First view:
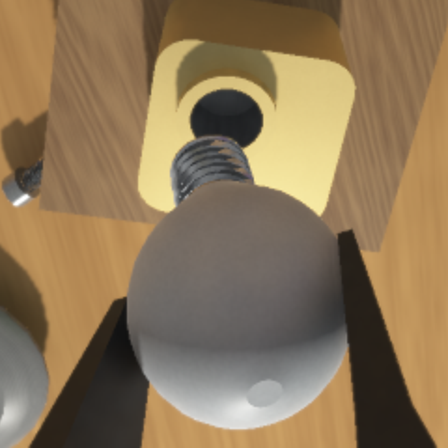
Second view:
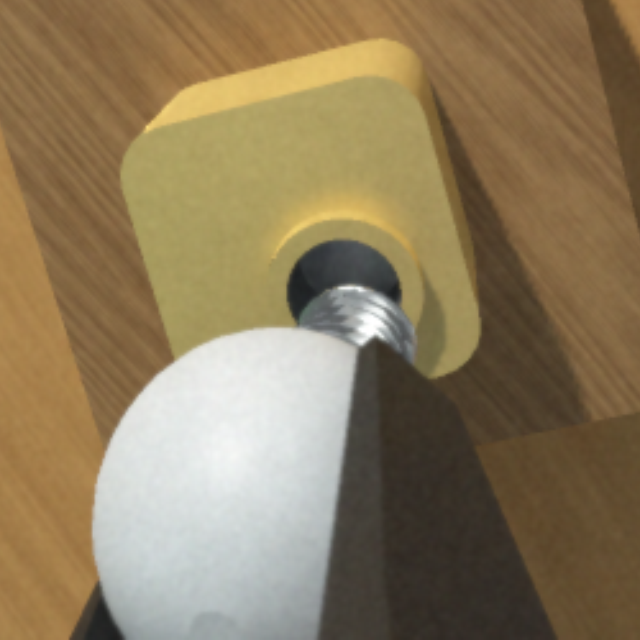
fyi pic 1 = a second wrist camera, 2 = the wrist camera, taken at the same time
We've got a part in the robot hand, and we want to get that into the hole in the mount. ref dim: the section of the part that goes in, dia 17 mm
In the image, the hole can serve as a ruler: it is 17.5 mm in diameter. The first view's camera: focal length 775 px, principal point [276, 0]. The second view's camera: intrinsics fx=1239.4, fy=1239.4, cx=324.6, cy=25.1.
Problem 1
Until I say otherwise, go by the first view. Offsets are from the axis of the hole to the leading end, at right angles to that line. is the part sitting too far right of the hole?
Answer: no
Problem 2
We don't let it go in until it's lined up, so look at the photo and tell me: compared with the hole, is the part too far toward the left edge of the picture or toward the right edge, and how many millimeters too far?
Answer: Toward the left edge, 3.6 mm
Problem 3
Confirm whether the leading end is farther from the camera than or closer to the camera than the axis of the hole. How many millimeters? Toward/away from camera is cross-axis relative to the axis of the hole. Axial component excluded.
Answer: 0.2 mm closer
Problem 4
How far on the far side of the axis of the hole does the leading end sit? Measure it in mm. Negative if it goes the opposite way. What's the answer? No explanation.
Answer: -0.2
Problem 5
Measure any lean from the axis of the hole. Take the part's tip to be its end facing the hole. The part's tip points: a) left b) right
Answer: a
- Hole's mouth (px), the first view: [226, 121]
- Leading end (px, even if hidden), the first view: [208, 166]
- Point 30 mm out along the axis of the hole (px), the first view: [224, 199]
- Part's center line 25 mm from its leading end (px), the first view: [227, 244]
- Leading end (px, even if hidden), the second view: [358, 340]
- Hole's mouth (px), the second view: [343, 294]
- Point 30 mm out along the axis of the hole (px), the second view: [326, 384]
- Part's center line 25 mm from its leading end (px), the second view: [310, 440]
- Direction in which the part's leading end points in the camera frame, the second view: [0.25, -0.23, 0.94]
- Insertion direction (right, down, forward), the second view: [0.09, -0.17, 0.98]
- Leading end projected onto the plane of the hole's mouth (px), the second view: [366, 287]
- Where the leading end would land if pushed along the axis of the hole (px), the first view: [211, 120]
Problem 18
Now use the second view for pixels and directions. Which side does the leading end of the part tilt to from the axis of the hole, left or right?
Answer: Right
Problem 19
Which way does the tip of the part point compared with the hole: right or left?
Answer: Right
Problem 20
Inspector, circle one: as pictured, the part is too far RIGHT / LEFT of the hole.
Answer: Right
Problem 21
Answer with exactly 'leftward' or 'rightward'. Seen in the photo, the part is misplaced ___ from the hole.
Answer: rightward
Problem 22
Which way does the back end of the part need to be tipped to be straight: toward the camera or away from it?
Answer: The back end needs to be tipped toward the camera.
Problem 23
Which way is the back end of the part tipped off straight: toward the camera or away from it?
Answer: The back end is tipped away from the camera.
